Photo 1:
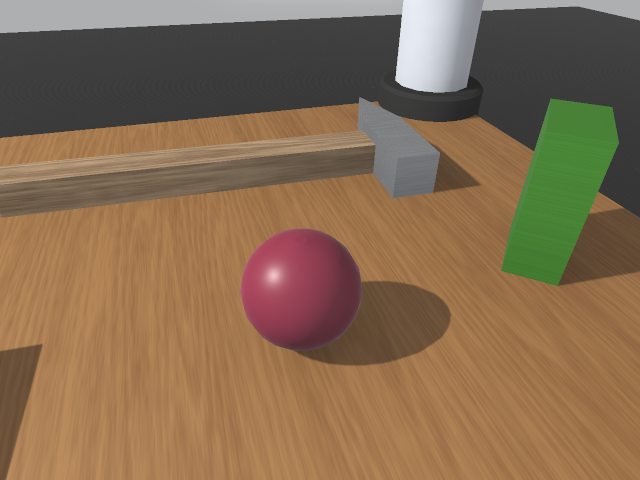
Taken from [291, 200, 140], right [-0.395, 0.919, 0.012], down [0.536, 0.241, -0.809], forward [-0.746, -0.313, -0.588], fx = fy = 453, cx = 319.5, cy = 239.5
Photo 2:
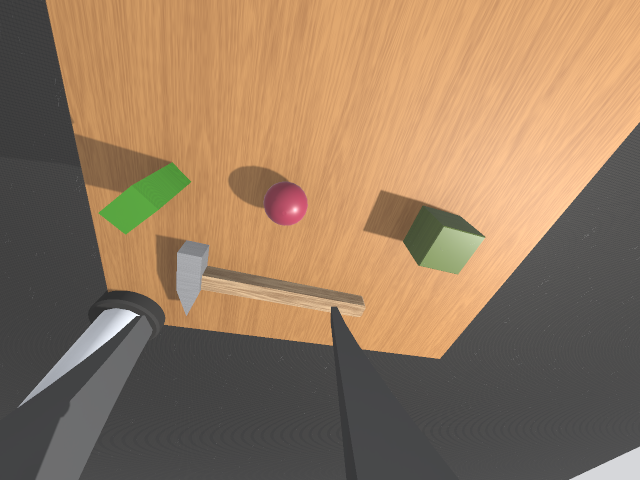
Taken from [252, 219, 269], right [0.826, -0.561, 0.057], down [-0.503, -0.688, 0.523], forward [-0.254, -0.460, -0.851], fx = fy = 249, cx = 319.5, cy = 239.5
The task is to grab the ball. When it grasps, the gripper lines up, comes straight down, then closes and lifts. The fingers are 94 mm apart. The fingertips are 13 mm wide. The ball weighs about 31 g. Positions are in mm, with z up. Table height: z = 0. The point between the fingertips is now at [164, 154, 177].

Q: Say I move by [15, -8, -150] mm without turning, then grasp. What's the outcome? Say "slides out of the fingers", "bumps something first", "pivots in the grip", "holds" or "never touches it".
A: holds

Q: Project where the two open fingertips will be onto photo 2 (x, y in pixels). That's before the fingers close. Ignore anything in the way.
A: [241, 202] and [333, 200]

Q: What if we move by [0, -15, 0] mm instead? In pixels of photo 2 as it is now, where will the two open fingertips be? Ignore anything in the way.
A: [172, 337] and [345, 328]

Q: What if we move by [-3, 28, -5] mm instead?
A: [99, 286] and [295, 277]

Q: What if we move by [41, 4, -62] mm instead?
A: [230, 220] and [368, 216]
